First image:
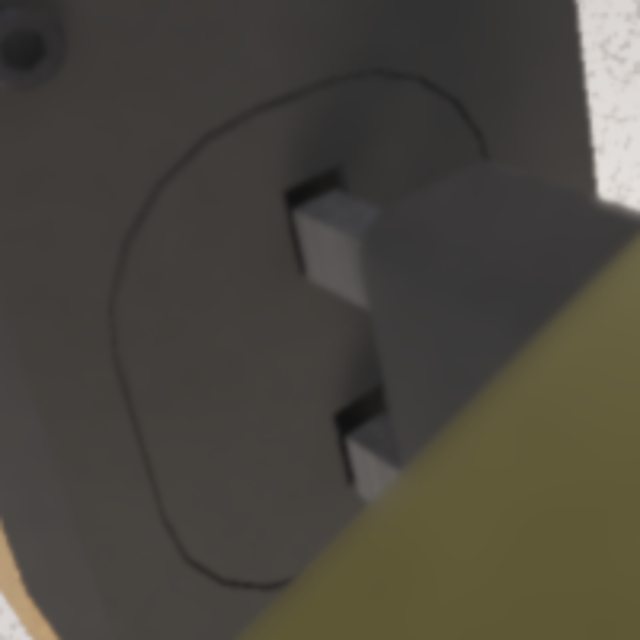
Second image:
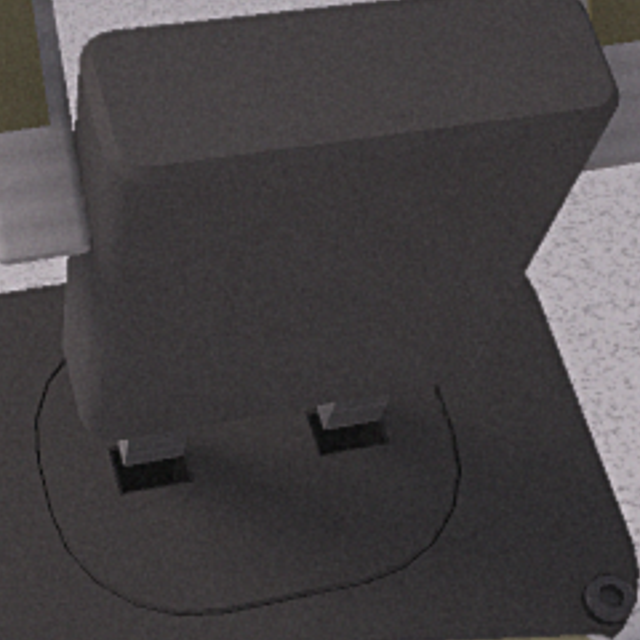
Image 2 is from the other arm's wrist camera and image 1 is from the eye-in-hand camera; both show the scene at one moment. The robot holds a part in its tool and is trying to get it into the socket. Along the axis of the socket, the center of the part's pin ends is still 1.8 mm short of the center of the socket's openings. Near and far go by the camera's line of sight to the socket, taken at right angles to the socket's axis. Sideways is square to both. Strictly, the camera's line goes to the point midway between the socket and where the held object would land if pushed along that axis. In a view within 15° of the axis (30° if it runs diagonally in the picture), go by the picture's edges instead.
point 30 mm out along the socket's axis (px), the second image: (287, 296)
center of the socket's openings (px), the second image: (250, 445)
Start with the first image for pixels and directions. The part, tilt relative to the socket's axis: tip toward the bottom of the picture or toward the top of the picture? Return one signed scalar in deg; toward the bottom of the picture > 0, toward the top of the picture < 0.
2
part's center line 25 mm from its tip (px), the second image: (285, 309)
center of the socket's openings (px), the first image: (345, 331)
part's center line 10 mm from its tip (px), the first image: (416, 387)
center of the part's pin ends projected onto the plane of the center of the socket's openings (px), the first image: (333, 339)
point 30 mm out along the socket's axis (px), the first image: (585, 482)
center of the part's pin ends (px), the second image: (248, 428)
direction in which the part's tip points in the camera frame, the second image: [-0.16, 0.39, 0.91]
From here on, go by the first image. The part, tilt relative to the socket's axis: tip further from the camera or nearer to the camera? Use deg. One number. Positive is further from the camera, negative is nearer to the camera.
0
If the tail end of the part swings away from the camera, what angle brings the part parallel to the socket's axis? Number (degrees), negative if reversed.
0
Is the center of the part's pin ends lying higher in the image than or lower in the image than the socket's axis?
lower
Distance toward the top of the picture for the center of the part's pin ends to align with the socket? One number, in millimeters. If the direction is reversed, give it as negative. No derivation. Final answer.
1.1
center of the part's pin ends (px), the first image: (344, 346)
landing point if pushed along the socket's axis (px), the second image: (247, 435)
